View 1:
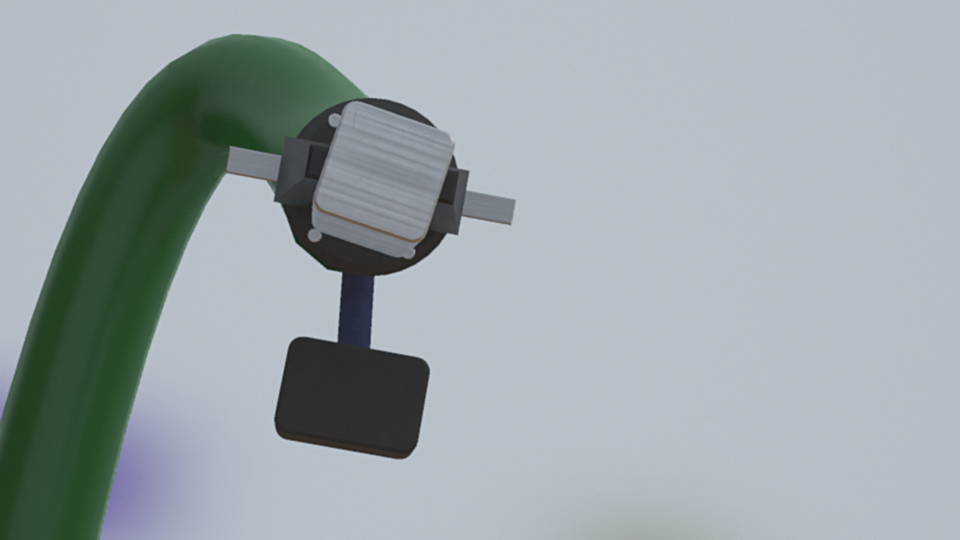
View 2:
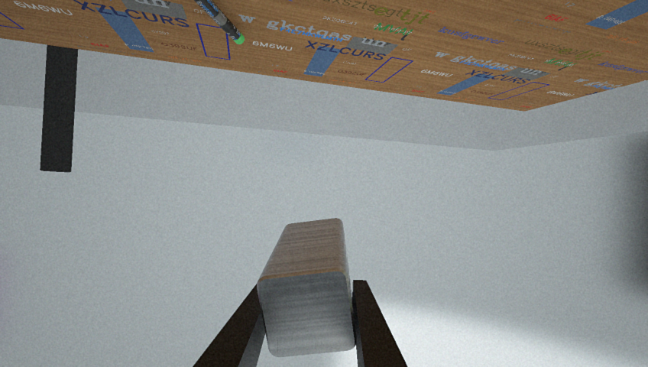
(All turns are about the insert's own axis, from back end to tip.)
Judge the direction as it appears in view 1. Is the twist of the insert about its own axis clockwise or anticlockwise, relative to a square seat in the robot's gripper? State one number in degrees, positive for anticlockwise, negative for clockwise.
-9

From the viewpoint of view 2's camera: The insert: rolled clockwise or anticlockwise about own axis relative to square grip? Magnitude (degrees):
Anticlockwise, 9°

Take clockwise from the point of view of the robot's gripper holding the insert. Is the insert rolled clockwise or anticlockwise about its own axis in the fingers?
Anticlockwise

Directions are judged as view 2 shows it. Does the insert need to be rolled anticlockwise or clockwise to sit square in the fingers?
Clockwise
